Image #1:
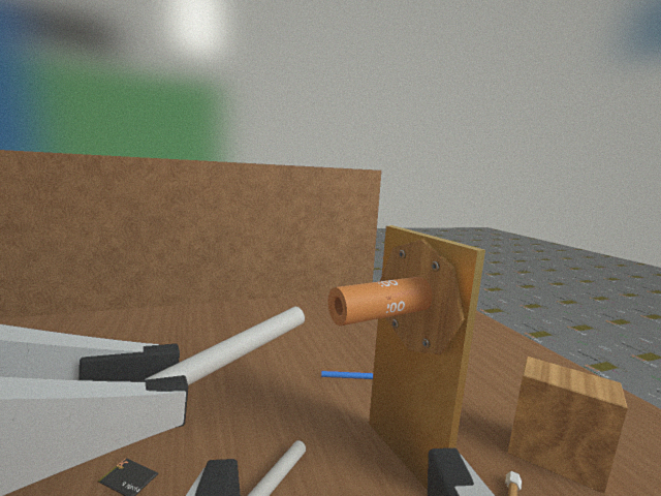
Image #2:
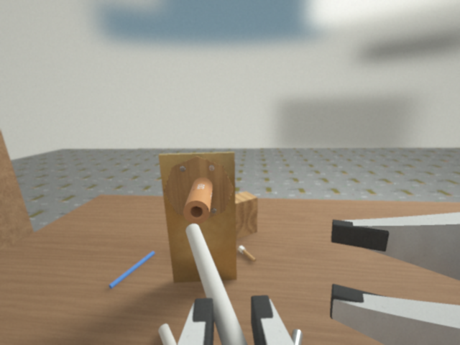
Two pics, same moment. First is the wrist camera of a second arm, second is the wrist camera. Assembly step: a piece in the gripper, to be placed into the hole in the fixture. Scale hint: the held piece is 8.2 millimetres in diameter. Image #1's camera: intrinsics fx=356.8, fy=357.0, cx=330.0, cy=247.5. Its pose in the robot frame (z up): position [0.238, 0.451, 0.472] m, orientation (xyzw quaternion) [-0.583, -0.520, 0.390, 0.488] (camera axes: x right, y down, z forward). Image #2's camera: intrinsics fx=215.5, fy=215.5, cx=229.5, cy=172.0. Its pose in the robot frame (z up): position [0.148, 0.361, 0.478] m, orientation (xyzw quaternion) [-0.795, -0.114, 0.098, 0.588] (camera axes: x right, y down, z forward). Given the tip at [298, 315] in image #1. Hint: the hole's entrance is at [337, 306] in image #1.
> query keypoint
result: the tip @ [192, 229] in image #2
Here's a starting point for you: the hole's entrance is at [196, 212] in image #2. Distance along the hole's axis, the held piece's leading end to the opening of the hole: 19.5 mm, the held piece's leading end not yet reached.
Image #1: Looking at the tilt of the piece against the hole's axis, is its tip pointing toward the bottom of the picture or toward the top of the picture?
up
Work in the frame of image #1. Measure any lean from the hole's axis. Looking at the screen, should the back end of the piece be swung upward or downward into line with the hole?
upward
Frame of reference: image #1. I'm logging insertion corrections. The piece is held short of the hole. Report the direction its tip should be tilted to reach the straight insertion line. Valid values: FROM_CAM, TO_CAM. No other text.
TO_CAM
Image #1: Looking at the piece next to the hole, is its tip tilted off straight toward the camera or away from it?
Its tip is tilted off away from the camera.
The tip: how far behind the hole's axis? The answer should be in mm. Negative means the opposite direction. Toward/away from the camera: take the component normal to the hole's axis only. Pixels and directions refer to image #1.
0.8
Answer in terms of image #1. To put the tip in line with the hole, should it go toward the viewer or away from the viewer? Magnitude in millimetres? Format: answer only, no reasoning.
toward, 0.8 mm
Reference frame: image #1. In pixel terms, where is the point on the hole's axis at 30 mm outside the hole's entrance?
[275, 316]
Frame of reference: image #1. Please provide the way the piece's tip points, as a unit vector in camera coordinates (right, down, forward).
[0.67, -0.25, 0.70]
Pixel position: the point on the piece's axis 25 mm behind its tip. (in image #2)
[203, 259]
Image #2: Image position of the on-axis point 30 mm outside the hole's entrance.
[190, 237]
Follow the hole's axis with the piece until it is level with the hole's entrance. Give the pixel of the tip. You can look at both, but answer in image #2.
[196, 214]
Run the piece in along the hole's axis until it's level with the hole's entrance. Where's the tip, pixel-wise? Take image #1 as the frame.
[336, 309]
